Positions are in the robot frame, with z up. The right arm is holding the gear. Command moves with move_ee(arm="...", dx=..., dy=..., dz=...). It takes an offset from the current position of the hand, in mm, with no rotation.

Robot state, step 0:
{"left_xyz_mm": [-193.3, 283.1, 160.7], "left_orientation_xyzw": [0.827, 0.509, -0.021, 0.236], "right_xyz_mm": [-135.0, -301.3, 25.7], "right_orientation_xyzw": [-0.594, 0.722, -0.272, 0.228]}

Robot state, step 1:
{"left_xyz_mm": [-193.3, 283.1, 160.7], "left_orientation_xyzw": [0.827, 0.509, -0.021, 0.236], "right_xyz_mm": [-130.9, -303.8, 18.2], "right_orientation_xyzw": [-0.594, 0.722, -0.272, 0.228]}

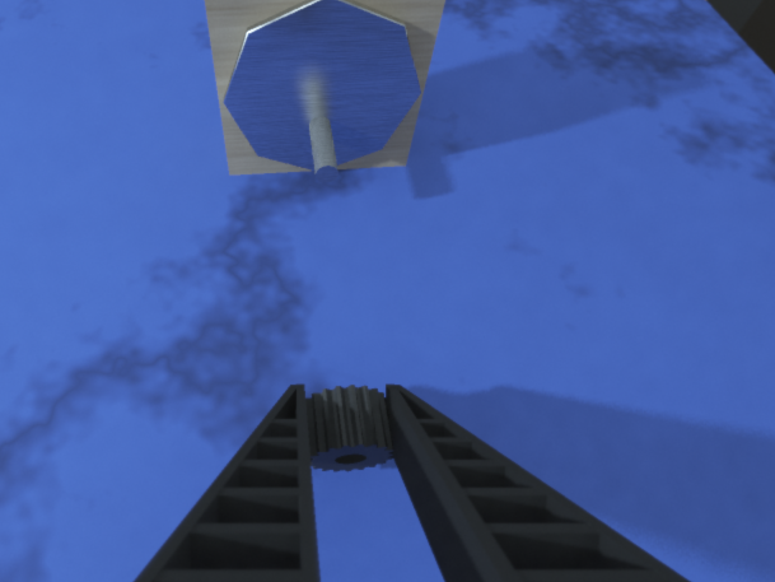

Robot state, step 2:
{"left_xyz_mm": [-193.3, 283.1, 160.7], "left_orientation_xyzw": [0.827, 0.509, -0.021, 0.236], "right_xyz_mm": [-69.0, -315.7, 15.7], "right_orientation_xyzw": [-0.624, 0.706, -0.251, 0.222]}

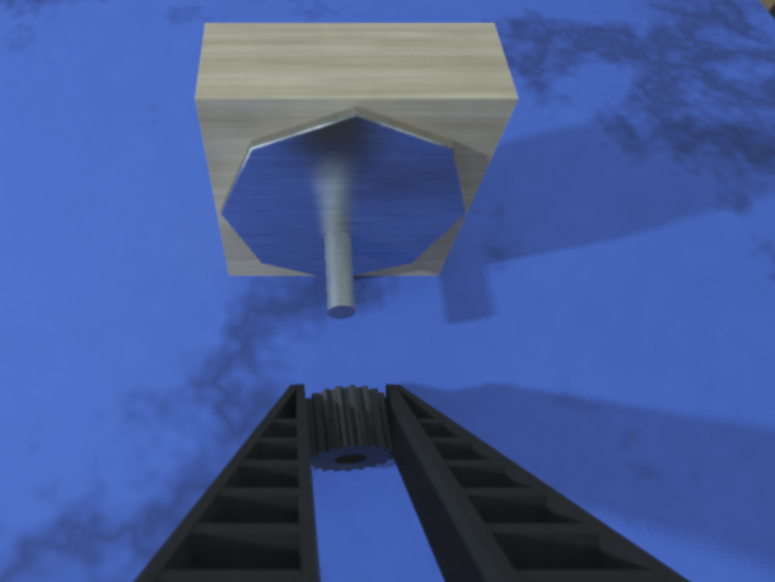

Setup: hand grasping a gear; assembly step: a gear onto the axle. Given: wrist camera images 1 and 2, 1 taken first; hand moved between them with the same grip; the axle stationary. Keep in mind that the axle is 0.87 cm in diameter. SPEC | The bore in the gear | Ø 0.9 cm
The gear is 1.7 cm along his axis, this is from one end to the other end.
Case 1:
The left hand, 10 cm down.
move_ee(arm="left", dx=0.0, dy=0.0, dz=-100.0)
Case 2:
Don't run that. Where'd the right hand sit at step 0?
[-135.0, -301.3, 25.7]
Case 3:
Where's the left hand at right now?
[-193.3, 283.1, 160.7]
